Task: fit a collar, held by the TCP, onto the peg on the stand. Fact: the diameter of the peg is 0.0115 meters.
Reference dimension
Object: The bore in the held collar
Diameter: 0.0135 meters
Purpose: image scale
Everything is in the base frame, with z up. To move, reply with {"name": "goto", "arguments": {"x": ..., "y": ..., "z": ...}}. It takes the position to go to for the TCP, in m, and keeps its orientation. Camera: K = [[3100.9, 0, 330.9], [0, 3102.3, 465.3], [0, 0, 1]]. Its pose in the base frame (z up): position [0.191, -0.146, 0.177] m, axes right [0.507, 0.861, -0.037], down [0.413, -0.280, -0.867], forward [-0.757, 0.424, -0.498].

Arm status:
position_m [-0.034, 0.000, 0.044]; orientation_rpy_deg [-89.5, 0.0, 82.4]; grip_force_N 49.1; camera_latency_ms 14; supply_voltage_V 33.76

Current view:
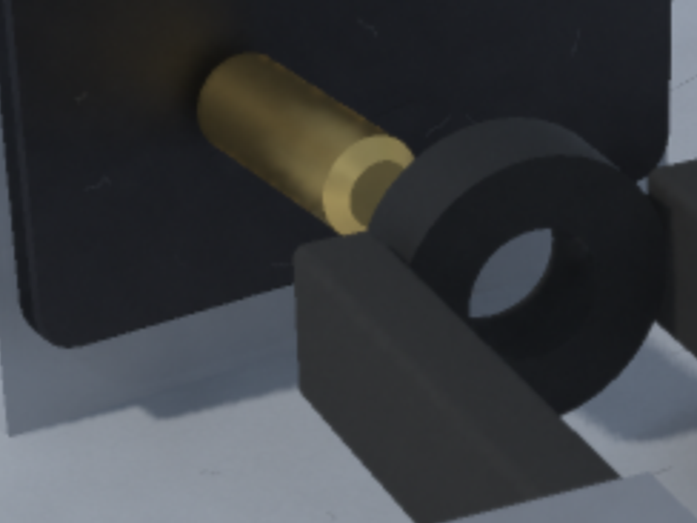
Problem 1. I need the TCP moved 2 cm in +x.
{"name": "goto", "arguments": {"x": -0.014, "y": 0.000, "z": 0.044}}
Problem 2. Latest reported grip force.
49.1 N
